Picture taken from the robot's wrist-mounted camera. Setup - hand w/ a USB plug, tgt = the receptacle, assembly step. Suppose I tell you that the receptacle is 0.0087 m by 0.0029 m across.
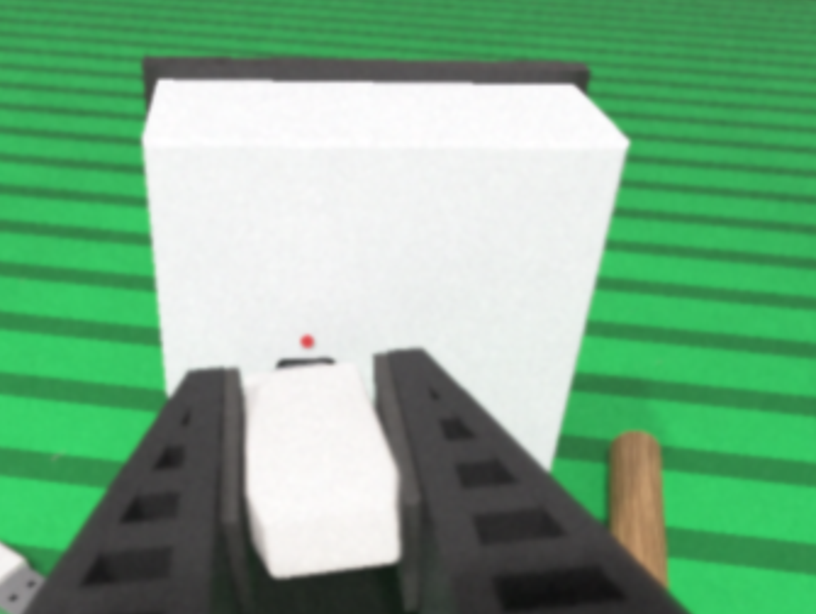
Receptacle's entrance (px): (306, 366)

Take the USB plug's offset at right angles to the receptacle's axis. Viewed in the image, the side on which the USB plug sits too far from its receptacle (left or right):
Left
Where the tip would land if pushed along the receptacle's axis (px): (298, 363)
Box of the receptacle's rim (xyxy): [275, 357, 337, 375]
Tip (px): (299, 373)
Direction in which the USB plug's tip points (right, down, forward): [-0.11, -0.37, 0.92]

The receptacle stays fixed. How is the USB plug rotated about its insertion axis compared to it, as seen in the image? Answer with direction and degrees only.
counterclockwise 6 degrees

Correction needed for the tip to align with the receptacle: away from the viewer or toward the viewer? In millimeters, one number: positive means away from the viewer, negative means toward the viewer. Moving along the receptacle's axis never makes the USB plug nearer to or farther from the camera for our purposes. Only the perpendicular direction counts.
1

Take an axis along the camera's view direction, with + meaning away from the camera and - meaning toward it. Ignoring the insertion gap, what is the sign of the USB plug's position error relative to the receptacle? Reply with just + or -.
-

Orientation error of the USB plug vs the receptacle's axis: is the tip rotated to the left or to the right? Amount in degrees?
Left, 2°

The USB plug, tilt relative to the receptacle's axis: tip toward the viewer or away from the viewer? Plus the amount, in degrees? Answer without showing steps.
Away, 14°

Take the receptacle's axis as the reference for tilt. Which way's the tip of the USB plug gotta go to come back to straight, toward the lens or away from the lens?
Toward
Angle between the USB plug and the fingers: 14°
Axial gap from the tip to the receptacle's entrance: 3 mm
